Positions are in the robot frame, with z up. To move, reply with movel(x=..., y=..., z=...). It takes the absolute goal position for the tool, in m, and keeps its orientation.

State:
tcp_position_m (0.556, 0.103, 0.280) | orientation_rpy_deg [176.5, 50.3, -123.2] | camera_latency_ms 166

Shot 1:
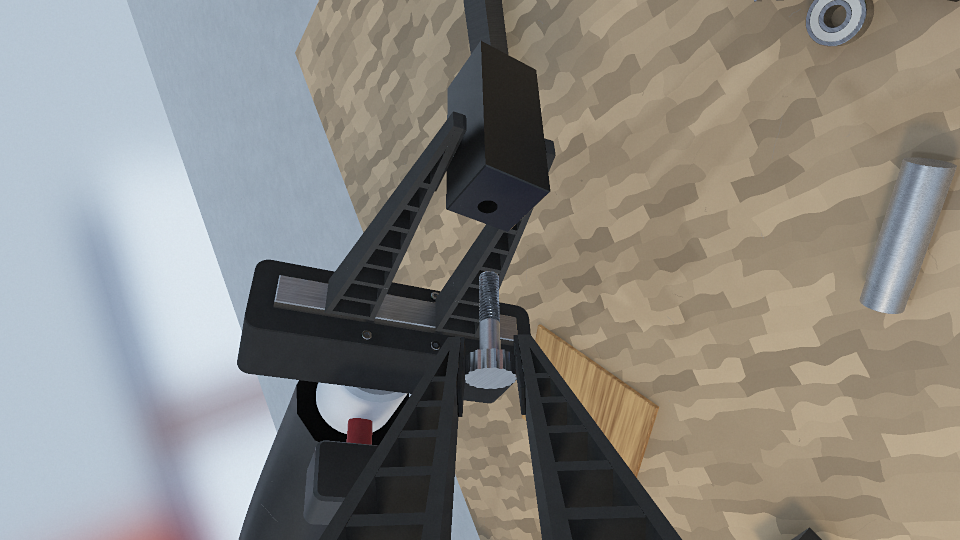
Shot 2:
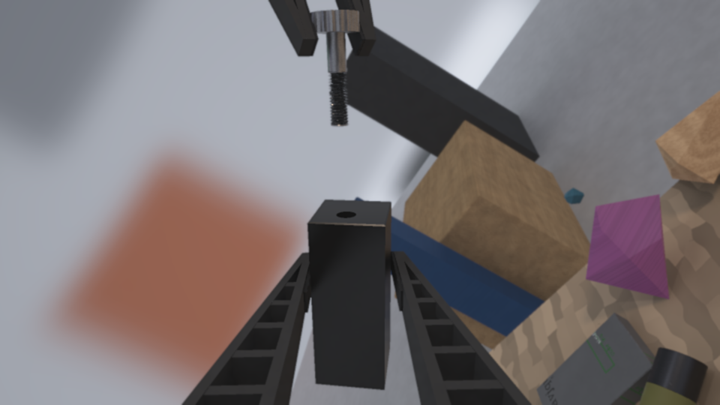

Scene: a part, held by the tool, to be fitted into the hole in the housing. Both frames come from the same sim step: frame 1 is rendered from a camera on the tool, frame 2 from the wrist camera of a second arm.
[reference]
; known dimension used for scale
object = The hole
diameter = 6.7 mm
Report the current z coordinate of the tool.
0.280
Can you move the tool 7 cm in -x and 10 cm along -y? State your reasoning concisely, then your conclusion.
Now at (0.556, 0.103, 0.280)
Move by (-0.070, -0.100, 0.000)
x: 0.556 - 0.070 = 0.486
y: 0.103 - 0.100 = 0.003
z: 0.280 + 0.000 = 0.280
Answer: movel(x=0.486, y=0.003, z=0.280)
